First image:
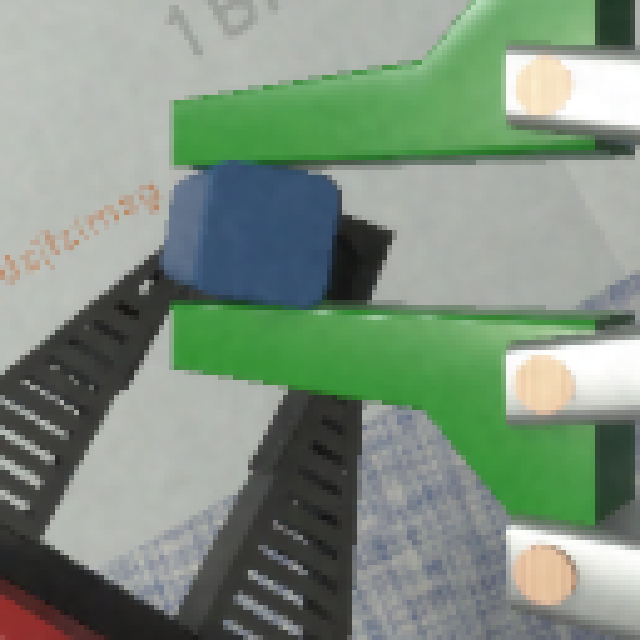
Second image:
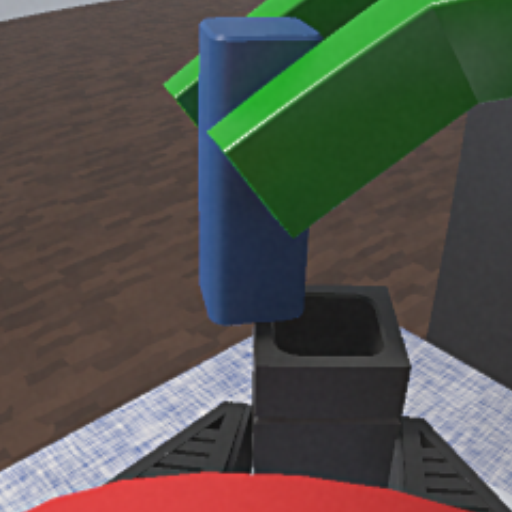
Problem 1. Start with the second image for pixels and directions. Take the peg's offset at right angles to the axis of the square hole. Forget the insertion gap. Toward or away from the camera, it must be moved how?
Toward the camera
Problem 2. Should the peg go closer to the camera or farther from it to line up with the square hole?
Closer
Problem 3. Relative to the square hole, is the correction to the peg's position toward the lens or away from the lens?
Toward the lens
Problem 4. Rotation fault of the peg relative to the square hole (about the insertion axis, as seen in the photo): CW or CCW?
CCW
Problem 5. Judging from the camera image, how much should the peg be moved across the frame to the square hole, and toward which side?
10 mm toward the right
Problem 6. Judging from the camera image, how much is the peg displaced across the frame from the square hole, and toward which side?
10 mm toward the left
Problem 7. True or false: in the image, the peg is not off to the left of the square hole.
False
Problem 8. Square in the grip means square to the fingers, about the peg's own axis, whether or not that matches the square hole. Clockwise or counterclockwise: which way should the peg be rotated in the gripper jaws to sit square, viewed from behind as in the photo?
Counterclockwise
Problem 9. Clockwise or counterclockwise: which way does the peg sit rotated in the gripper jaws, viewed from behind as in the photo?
Clockwise
